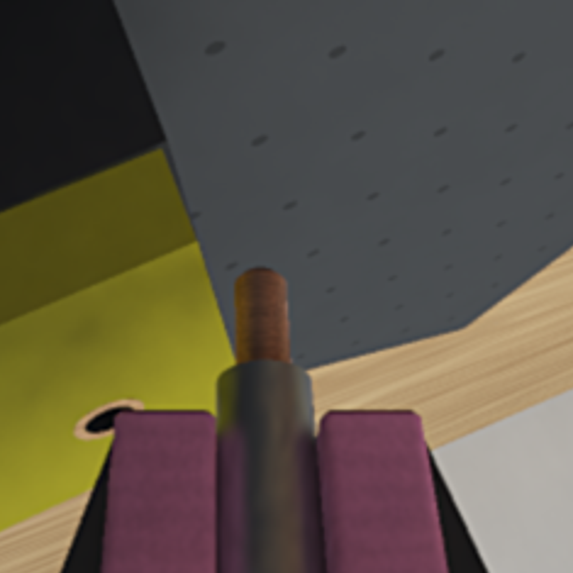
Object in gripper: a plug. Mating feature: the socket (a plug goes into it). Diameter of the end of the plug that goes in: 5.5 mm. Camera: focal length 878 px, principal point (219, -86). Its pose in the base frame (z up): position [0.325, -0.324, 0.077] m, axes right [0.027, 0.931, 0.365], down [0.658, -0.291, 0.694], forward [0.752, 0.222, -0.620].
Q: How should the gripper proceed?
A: Tilt the plug's tail end 20 degrees right and 4 degrees away from the camera, pivoting on its tip. Shift the plug 21 mm left and 23 mm away from the camera. Then slide it straight in.
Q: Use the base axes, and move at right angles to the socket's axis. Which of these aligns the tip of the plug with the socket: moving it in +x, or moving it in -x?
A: +x
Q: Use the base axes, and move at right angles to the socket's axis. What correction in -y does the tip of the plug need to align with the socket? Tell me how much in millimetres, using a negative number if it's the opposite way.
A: 20
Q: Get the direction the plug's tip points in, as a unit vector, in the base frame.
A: [0.19, 0.35, -0.92]
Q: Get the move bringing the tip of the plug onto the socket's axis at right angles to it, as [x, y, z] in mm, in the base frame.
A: [23.6, -20.3, 3.3]
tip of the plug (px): (259, 276)
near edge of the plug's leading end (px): (258, 267)
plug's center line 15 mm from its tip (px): (265, 427)
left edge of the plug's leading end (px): (242, 278)
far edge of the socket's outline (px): (114, 428)
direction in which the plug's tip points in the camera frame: [0.00, -0.61, 0.79]
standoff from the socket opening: 2 mm
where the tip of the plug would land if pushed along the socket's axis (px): (252, 260)
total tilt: 20 degrees
